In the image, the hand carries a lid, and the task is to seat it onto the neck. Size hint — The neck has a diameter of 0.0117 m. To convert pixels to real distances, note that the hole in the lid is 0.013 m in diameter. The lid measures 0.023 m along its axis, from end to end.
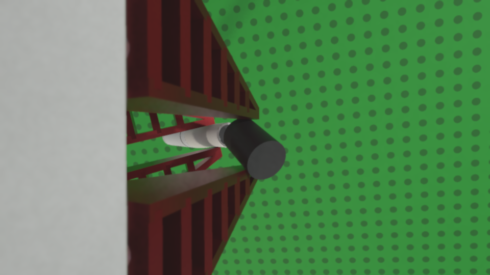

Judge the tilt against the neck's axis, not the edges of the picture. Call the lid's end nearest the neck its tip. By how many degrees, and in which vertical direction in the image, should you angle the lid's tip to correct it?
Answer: 24° down
